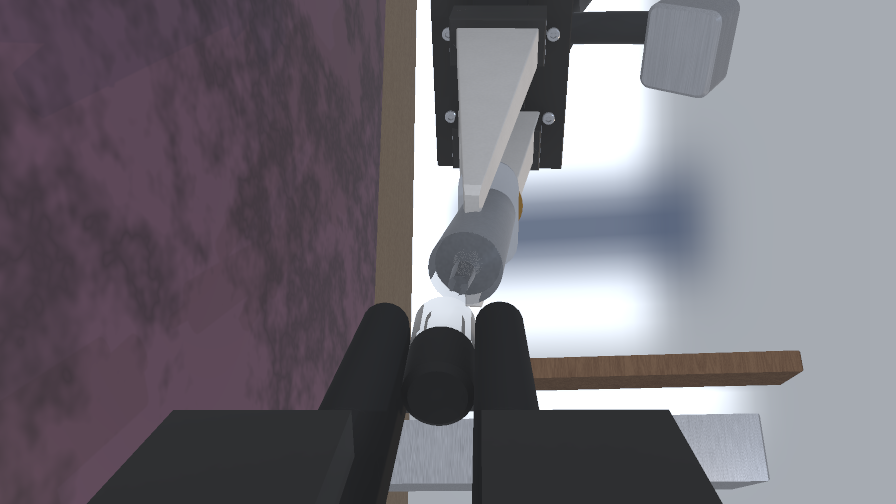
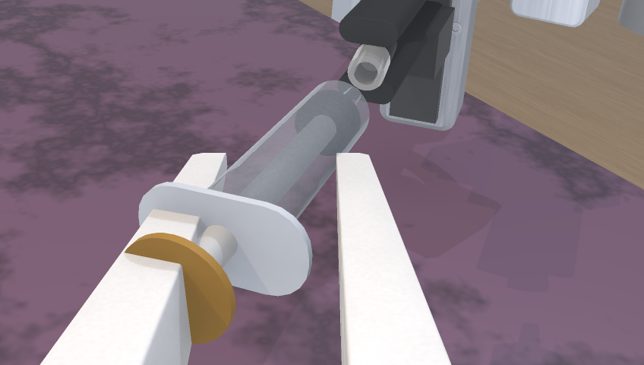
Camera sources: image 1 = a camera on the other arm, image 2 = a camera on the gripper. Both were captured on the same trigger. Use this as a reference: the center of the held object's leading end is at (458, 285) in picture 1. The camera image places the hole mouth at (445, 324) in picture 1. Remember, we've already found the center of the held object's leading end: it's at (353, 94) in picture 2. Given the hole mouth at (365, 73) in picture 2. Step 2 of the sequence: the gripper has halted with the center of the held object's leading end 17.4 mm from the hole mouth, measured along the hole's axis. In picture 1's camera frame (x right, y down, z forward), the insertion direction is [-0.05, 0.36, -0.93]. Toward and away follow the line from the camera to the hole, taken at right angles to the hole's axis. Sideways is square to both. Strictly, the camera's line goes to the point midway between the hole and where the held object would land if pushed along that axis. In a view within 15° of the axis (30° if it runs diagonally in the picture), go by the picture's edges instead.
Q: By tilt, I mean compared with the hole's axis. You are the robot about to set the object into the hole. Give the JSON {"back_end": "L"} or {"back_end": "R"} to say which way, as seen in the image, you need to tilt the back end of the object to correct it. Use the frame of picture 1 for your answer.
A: {"back_end": "L"}
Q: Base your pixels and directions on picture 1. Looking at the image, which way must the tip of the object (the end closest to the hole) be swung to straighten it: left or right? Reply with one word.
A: right
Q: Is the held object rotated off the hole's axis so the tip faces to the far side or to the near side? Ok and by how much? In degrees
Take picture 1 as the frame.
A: near side, 6 degrees
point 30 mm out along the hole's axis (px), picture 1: (451, 263)
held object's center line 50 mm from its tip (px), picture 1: (481, 231)
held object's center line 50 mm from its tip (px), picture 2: (277, 178)
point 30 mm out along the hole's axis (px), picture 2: (342, 123)
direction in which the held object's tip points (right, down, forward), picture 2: [0.35, -0.45, 0.82]
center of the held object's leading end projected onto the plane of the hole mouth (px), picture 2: (366, 67)
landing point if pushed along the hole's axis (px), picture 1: (455, 324)
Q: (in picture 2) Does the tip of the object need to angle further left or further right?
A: Further left
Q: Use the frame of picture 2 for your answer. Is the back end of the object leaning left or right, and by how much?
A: Left, 8°
